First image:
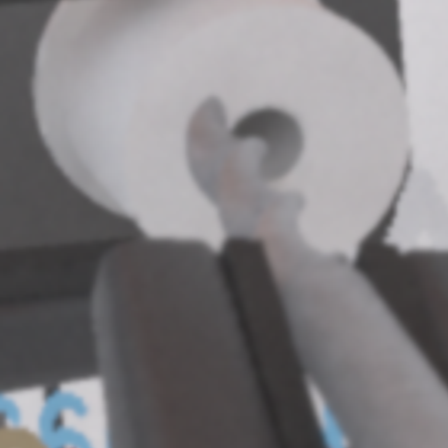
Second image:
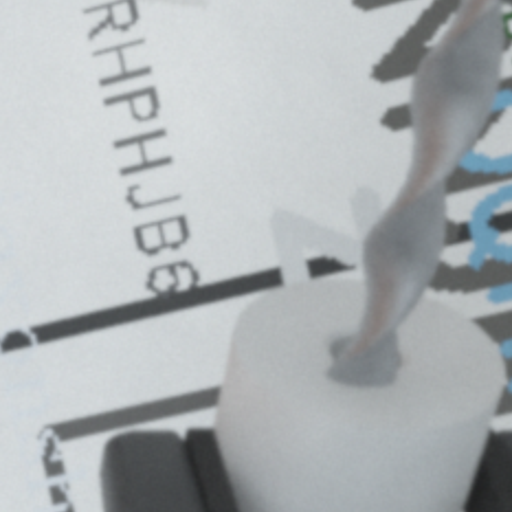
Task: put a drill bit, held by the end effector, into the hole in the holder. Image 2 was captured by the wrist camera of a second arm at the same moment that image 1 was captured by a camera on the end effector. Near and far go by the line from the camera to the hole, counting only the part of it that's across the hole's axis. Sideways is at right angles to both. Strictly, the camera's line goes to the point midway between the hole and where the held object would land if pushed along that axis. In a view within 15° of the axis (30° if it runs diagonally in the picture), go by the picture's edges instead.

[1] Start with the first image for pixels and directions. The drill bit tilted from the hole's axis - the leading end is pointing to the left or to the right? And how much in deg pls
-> 7° right
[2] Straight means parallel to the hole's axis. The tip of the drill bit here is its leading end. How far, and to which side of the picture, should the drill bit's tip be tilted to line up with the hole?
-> 7° to the left
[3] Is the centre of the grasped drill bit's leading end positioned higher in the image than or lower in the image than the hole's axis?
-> Higher
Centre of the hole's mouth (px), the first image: (267, 147)
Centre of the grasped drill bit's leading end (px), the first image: (209, 131)
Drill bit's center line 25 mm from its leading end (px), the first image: (274, 230)
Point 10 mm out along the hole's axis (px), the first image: (312, 185)
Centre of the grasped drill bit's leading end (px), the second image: (360, 376)
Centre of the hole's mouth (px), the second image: (367, 350)
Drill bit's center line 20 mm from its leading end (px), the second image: (432, 153)
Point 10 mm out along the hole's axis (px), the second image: (398, 237)
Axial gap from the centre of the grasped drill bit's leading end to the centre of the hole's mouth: 0.0006 m
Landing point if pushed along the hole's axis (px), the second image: (358, 382)
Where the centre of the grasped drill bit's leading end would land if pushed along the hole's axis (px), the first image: (207, 129)
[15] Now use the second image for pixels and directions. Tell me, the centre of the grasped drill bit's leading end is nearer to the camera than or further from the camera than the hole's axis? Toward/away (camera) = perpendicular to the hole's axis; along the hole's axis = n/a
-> Nearer
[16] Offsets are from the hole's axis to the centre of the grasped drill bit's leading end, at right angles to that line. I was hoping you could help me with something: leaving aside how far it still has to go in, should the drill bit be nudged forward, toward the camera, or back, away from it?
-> back
